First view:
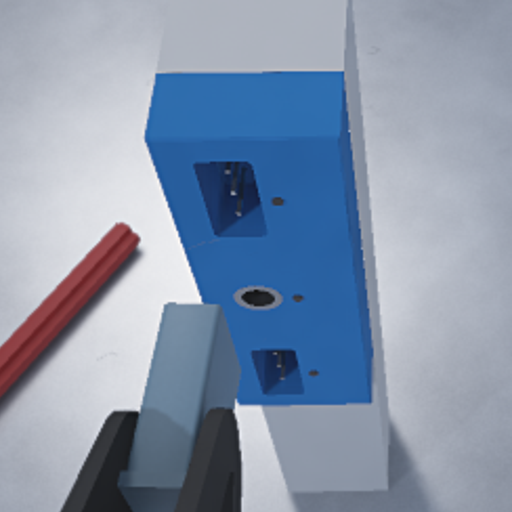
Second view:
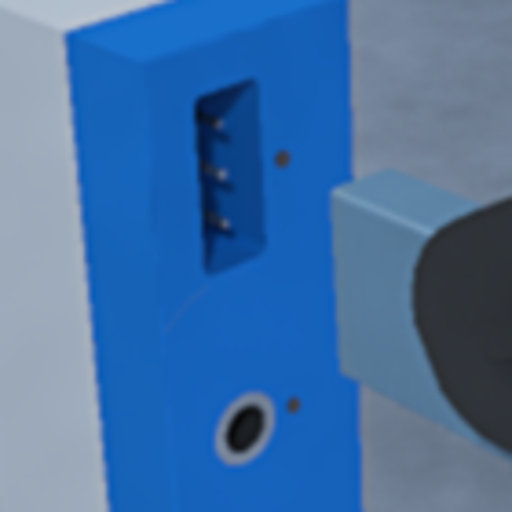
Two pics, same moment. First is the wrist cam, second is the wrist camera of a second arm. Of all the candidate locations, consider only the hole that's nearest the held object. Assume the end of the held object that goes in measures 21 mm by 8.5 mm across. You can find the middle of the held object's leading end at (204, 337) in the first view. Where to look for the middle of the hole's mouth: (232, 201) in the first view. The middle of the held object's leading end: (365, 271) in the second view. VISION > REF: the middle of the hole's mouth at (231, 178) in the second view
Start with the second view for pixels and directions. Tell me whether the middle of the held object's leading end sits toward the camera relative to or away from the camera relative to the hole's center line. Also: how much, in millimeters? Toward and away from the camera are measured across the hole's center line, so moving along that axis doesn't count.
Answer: toward, 0.4 mm
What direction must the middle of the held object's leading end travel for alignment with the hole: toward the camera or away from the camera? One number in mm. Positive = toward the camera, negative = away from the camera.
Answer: -0.4
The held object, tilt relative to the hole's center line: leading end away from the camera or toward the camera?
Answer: away
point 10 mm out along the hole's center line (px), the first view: (226, 253)
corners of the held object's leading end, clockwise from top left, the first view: (163, 301), (221, 303), (242, 370), (189, 369)
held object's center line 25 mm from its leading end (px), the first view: (173, 499)
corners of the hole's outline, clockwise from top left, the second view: (193, 98), (258, 75), (266, 253), (204, 279)
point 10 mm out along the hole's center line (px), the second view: (292, 204)
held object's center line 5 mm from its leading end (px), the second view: (397, 286)
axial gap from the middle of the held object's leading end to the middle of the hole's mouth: 23.4 mm
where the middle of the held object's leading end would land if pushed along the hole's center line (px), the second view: (216, 204)
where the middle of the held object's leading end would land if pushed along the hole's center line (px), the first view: (220, 209)
